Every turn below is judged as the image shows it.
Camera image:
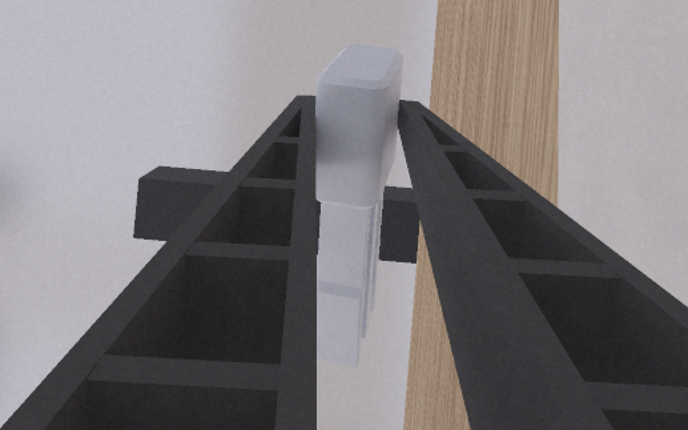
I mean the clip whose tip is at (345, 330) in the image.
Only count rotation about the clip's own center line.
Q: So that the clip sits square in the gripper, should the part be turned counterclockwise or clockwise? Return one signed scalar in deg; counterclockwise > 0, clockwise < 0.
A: 13.7
